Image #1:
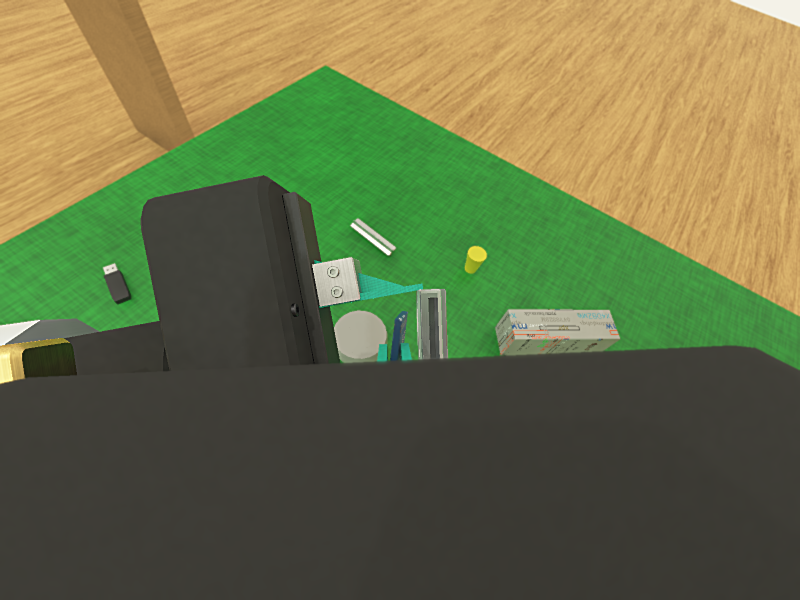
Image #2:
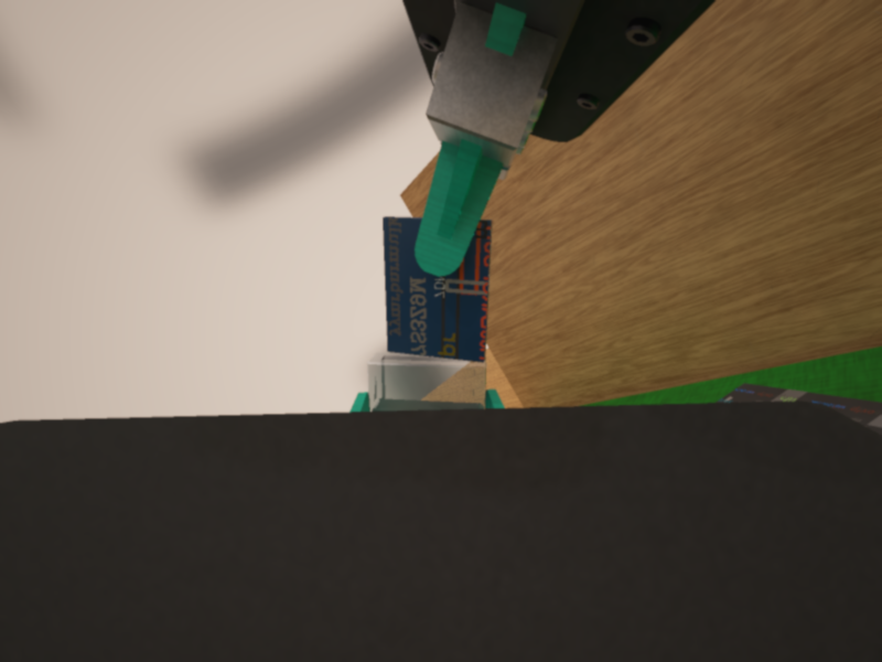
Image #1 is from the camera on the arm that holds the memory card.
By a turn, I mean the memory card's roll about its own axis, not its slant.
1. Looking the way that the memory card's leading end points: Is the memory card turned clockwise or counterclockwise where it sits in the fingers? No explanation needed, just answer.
clockwise
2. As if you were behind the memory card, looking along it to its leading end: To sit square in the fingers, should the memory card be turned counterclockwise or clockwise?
counterclockwise
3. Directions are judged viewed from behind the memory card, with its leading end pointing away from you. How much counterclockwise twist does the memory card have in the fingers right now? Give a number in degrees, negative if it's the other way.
-9
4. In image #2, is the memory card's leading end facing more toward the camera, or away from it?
away
